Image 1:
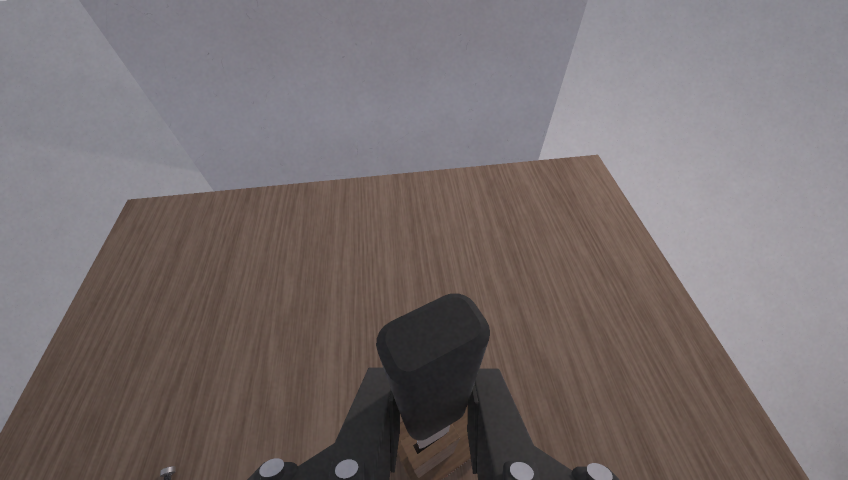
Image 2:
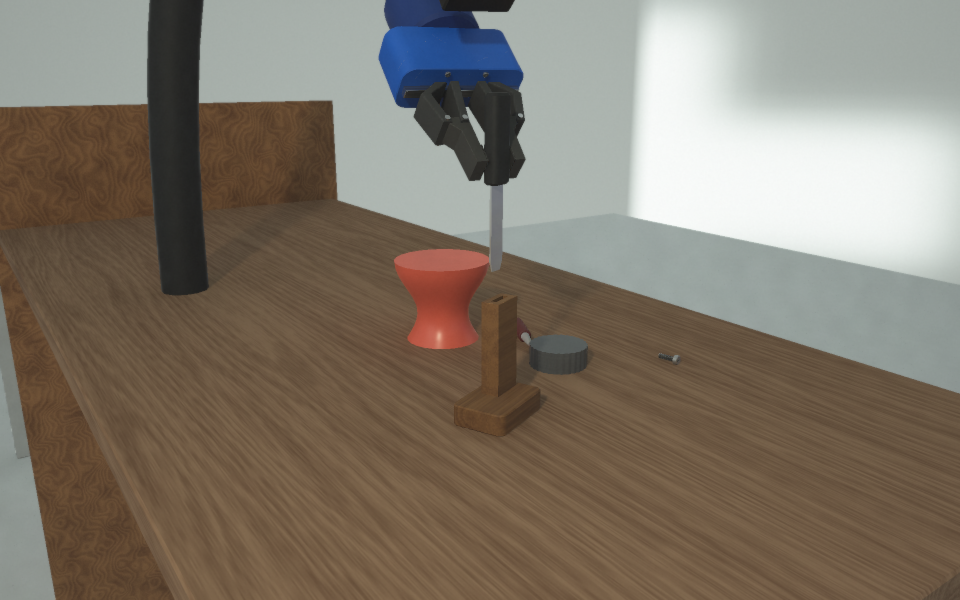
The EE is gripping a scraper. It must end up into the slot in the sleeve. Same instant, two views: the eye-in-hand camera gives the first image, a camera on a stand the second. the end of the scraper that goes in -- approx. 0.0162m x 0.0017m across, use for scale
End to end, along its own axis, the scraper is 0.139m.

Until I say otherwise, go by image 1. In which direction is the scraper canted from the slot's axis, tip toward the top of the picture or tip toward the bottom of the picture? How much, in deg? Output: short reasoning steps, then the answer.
Tip at (433, 440)
50 mm back along its center line: (433, 421)
If it were straight, that would be at (433, 422)
The difference has a component of 1.2 px toward the top of the picture
At about 2.83 px/mm, that's 1.2 / 2.83 = 0.4 mm
Its top leans asin(0.4 / 50) = 0° that way
Answer: 0°

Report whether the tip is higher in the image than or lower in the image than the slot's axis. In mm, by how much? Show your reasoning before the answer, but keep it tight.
Tip at (433, 440), slot at (430, 439)
Gap along the axis ≈ 23.1 mm
Pushed straight in, it lands at (433, 446)
Its miss has a component of 6.9 px toward the bottom of the picture
Scale that way ≈ 2.04 px/mm
Offset = 6.9 / 2.04 = 3.4 mm
Answer: lower, 3.4 mm

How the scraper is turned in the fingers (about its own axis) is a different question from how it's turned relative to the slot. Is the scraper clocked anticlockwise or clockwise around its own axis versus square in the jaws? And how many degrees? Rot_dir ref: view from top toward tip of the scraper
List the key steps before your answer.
Across its tip, its midline runs from (424, 446) to (443, 434)
Square in the fingers, that would run from (422, 440) to (444, 440)
So it's rolled about 28° anticlockwise
Answer: anticlockwise, 28°

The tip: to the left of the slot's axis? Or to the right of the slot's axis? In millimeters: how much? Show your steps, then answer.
Tip at (433, 440), slot at (430, 439)
Gap along the axis ≈ 23.1 mm
Pushed straight in, it lands at (433, 446)
Its miss has a component of 3.4 px to the right
Scale that way ≈ 1.77 px/mm
Offset = 3.4 / 1.77 = 1.9 mm
Answer: right, 1.9 mm

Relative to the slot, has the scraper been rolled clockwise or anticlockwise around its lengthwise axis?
clockwise

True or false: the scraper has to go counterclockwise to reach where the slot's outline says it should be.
True.

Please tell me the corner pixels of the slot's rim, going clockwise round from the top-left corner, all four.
(412, 445), (442, 425), (446, 433), (417, 454)

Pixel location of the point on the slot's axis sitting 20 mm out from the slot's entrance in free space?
(429, 434)

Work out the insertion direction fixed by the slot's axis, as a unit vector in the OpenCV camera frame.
[0.02, 0.60, 0.80]

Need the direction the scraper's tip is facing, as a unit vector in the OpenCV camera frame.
[0.02, 0.61, 0.79]

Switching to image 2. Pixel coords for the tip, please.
(495, 270)

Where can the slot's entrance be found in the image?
(499, 298)

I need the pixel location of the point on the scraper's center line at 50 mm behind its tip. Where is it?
(496, 209)

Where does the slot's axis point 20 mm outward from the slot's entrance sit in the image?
(499, 274)

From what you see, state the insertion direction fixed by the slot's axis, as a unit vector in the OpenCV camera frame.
[0.00, 0.96, 0.28]

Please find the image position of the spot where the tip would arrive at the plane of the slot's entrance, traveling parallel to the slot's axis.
(495, 298)

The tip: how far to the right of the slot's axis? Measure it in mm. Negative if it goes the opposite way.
-3.3

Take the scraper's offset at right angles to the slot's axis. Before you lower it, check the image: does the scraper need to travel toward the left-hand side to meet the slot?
No

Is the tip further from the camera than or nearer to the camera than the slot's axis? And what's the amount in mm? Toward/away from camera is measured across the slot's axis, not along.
further, 2.0 mm

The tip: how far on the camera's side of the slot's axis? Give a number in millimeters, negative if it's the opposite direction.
-2.0
